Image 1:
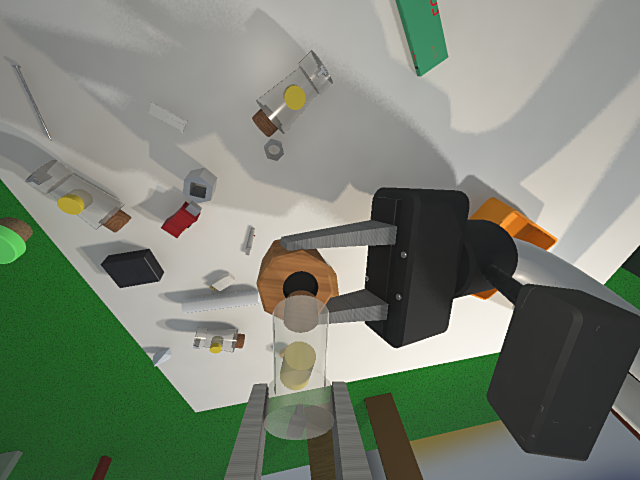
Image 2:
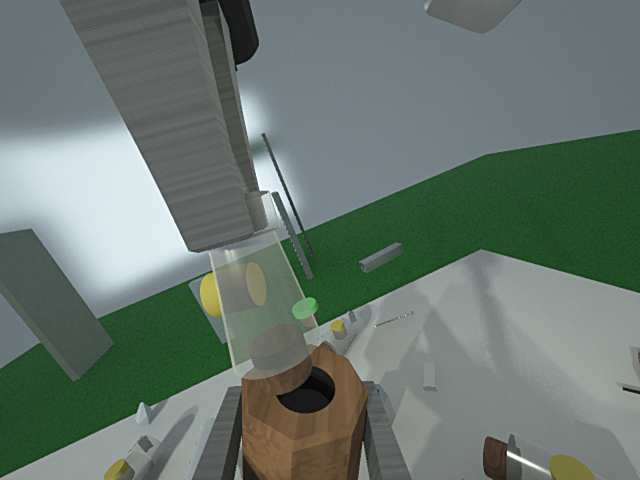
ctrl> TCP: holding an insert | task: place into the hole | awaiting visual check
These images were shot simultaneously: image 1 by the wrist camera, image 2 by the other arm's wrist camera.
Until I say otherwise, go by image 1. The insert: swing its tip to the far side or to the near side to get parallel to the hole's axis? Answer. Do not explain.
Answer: far side
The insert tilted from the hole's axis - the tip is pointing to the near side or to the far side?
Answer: near side
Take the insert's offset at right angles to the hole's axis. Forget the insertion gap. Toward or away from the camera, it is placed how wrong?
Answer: Too far away from the camera
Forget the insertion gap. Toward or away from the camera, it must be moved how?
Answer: Toward the camera
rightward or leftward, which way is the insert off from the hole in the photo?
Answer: leftward
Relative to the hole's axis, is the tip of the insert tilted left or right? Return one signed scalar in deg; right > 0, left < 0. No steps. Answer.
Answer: +9
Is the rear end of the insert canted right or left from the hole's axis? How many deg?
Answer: left, 9°
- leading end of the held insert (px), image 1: (301, 302)
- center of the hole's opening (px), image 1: (300, 288)
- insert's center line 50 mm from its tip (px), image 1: (300, 383)
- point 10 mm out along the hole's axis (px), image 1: (302, 294)
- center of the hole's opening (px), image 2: (305, 386)
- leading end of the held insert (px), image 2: (287, 374)
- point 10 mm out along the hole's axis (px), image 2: (306, 363)
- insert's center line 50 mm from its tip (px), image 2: (244, 246)
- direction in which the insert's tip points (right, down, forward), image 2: [0.27, 0.95, 0.14]
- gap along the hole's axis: 5 mm
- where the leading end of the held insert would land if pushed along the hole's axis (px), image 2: (287, 386)
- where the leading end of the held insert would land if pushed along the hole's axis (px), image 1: (300, 298)
